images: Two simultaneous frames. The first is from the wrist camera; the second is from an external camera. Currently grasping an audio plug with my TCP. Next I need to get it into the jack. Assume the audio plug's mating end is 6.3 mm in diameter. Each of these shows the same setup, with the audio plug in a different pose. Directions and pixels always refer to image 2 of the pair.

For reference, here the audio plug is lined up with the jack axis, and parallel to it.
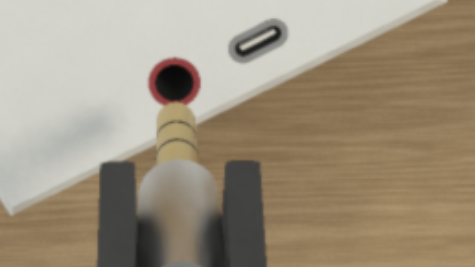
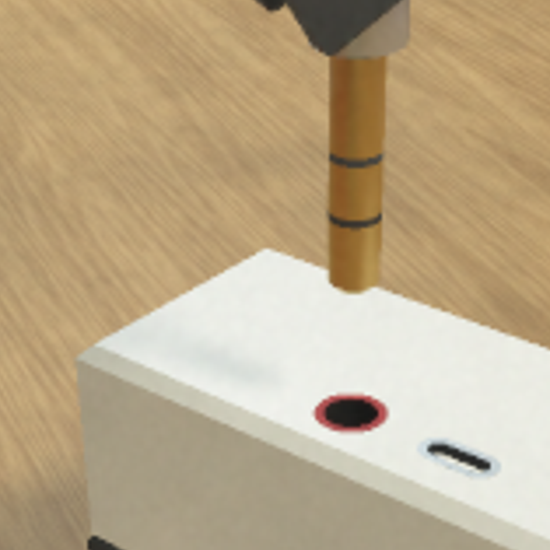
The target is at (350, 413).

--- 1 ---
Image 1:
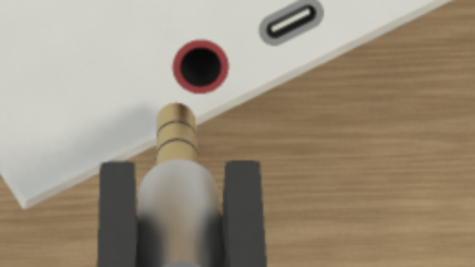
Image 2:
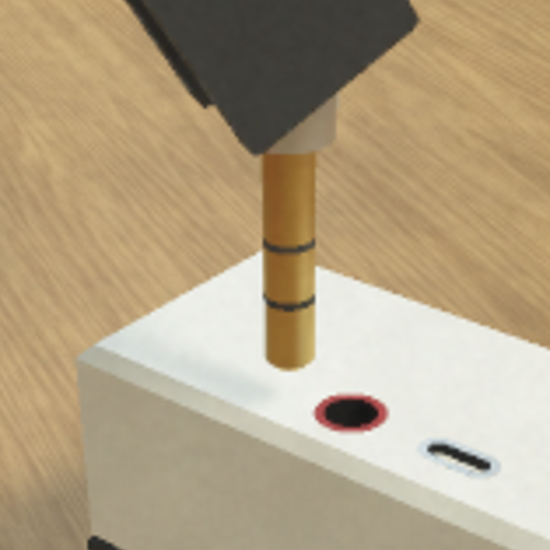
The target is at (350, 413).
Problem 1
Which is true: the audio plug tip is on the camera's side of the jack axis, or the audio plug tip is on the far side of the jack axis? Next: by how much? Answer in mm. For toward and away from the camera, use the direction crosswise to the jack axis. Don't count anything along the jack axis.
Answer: Far side, 1 mm
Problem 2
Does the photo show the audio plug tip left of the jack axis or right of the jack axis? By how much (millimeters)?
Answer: Left, 8 mm
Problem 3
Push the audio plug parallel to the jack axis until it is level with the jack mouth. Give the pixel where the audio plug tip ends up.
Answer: (290, 408)

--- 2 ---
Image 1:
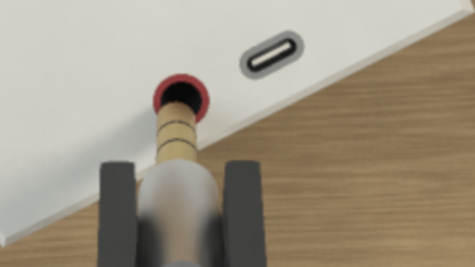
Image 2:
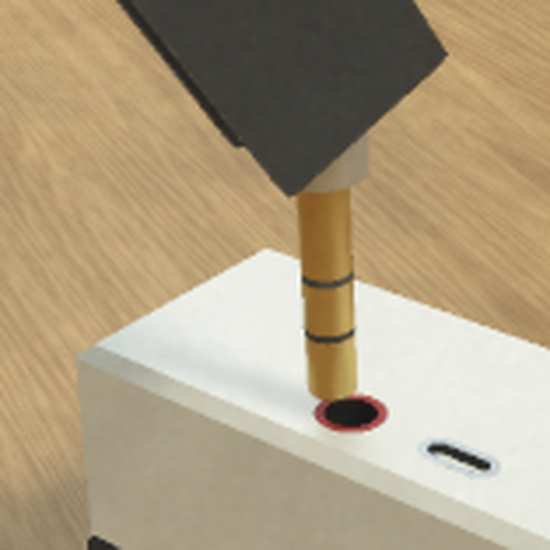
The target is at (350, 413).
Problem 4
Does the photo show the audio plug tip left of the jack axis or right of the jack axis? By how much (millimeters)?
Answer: Left, 2 mm
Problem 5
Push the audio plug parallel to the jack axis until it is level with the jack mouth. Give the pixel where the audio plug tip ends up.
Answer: (332, 412)
